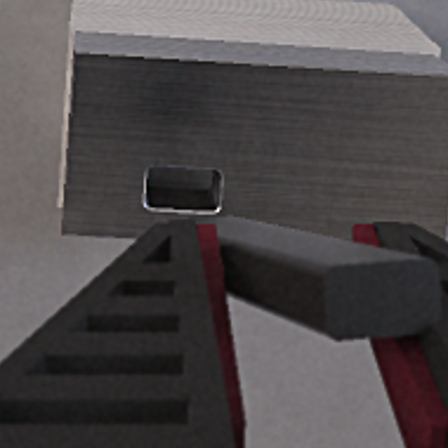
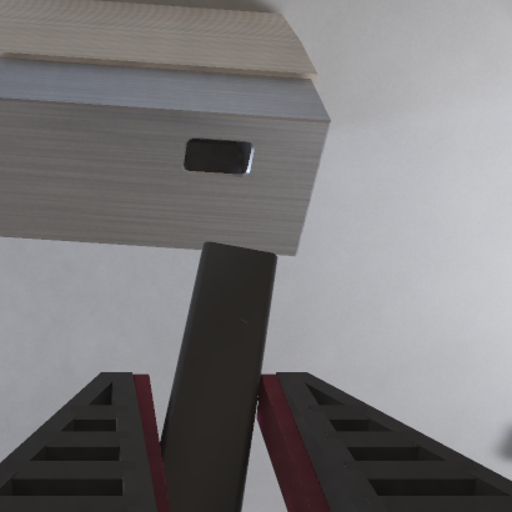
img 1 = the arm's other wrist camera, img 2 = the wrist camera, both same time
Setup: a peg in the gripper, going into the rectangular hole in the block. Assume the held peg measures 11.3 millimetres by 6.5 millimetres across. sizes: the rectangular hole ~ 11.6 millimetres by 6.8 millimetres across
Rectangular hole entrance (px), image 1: (183, 189)
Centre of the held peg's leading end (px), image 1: (199, 243)
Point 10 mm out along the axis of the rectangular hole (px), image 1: (188, 211)
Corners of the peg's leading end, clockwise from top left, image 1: (157, 220), (239, 215), (241, 265), (159, 271)
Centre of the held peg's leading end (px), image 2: (238, 260)
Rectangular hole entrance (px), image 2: (217, 157)
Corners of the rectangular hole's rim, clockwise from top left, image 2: (188, 139), (253, 143), (246, 175), (182, 171)
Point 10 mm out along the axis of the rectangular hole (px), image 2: (225, 188)
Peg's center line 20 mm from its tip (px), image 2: (218, 370)
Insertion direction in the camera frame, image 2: [0.02, -0.53, 0.85]
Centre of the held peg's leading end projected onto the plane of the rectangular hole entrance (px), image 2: (216, 166)
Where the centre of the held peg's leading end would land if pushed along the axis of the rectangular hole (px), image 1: (184, 178)
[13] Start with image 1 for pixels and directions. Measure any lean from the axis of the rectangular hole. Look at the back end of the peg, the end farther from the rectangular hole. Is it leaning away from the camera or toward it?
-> Toward it
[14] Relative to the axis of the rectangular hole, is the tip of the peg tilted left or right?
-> Left
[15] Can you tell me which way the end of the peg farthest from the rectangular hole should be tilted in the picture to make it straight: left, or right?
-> Left
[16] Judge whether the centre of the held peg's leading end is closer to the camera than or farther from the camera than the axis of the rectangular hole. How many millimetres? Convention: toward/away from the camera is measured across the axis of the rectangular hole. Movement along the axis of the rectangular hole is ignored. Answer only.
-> 2 mm closer
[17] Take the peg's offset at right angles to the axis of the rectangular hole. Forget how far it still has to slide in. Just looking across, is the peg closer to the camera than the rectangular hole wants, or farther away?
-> closer
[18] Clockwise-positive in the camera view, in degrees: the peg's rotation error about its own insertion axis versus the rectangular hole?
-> -4°
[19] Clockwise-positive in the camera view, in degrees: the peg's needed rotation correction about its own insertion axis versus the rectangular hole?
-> 4°
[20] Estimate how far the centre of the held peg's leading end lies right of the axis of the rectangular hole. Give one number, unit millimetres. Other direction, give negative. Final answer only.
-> 1
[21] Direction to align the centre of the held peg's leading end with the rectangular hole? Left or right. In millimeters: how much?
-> 1 mm left
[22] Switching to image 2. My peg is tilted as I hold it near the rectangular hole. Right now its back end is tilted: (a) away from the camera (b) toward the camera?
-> a
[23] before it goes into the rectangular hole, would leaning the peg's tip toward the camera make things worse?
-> yes
